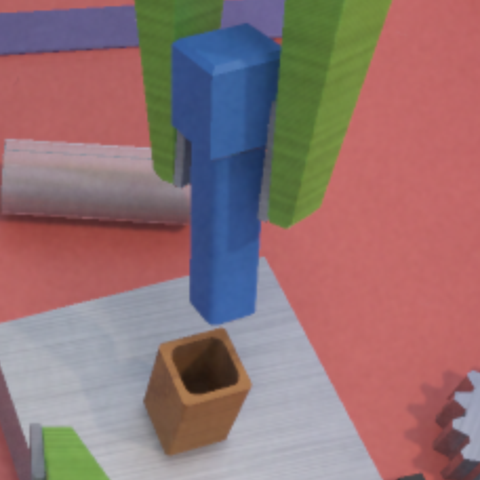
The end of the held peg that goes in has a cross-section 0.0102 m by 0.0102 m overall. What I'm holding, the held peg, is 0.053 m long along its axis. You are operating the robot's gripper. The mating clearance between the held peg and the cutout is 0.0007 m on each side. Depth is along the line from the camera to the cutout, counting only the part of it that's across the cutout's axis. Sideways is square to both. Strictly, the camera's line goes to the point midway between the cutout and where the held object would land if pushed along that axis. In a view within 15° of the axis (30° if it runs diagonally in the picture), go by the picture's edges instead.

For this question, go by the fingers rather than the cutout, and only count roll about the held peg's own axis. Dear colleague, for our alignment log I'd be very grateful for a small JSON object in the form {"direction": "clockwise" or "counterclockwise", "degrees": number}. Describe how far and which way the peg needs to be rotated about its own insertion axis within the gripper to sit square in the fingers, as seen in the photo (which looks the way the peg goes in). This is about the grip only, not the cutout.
{"direction": "counterclockwise", "degrees": 24}
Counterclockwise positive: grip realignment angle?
+24°
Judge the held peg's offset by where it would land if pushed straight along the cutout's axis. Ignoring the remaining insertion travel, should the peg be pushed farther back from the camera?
No.
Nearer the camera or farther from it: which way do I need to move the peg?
Nearer the camera.
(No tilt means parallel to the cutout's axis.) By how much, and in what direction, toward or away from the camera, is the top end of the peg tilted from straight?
17° away from the camera
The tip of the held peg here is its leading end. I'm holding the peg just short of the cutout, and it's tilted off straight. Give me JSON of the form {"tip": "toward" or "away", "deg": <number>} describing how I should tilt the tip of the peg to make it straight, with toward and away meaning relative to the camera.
{"tip": "away", "deg": 17}
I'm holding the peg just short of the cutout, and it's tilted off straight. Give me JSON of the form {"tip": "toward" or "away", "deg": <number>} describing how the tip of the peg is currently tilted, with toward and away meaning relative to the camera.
{"tip": "toward", "deg": 17}
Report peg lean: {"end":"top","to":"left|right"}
{"end":"top","to":"left"}
